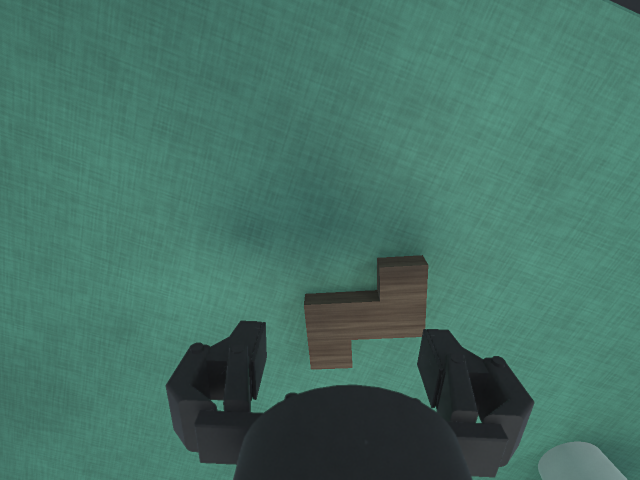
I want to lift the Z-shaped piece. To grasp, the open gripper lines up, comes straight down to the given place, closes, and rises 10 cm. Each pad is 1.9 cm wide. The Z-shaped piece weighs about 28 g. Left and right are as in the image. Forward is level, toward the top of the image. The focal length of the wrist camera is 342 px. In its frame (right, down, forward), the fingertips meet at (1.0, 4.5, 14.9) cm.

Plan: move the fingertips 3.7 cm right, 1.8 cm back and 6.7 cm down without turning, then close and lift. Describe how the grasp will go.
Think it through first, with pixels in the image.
Open fingertips: (344, 294) and (450, 299)
Their height above the table: 0.7 cm
Way in: a finger hits the Z-shaped piece at (342, 302).
Answer: A finger hits the Z-shaped piece on the way in.

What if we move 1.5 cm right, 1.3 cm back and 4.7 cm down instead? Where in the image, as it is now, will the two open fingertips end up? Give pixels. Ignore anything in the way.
(307, 304) and (423, 310)

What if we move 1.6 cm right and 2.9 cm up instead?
(296, 394) and (485, 403)

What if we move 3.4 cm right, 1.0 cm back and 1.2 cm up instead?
(344, 379) and (506, 387)

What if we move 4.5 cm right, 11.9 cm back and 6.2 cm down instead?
(351, 417) and (443, 421)

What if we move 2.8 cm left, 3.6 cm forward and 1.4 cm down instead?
(203, 251) and (356, 257)

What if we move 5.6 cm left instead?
(140, 337) and (291, 344)
